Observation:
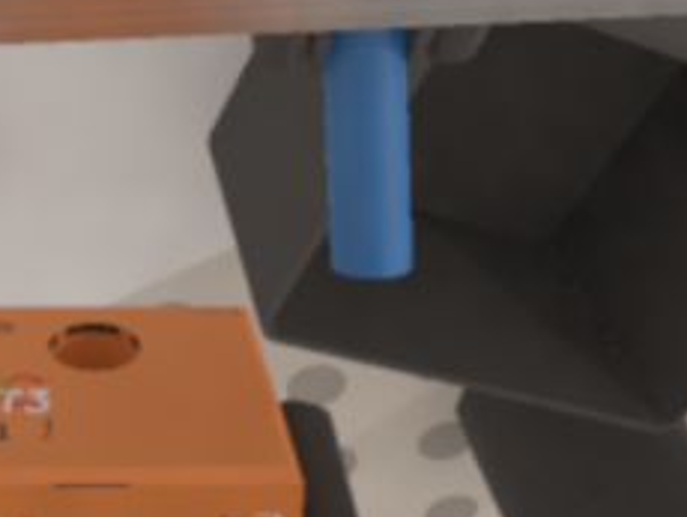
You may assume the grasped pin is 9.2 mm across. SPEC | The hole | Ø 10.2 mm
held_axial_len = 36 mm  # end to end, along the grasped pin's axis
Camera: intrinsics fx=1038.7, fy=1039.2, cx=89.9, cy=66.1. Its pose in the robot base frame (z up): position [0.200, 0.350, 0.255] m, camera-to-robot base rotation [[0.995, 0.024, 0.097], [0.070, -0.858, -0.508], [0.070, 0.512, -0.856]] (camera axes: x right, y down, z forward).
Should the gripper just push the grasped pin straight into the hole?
No. Tilt the grasped pin's tail end 5° right and 8° closer to the camera, pivoting on its leading end. Shift the grasped pin 31.0 mm left and 16.4 mm closer to the camera. Then slide it straight in.

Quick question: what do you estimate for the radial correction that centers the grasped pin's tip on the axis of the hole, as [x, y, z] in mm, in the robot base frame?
[-34.0, 0.7, 8.5]

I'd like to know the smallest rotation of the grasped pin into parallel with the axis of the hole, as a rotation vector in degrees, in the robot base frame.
[9, 0, -3]

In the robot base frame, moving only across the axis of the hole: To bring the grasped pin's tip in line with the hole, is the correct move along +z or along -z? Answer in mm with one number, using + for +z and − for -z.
8.5
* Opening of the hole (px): (94, 345)
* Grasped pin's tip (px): (371, 265)
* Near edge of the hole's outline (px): (87, 370)
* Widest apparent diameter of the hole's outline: 92 px
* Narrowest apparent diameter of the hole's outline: 49 px
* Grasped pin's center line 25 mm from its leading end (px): (364, 58)
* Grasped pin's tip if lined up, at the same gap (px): (94, 310)
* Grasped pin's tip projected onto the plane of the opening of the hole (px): (368, 297)
